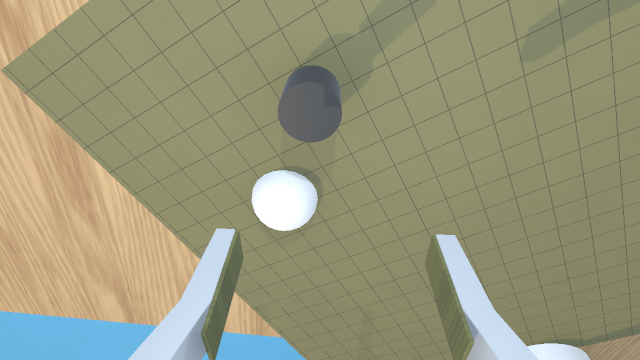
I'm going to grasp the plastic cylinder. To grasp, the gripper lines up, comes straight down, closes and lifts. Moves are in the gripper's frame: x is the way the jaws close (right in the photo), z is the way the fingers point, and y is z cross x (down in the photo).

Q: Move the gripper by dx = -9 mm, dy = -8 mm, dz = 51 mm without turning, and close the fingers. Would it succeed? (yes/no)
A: no

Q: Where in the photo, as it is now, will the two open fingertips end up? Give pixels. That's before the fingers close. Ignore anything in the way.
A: [243, 150] and [384, 153]
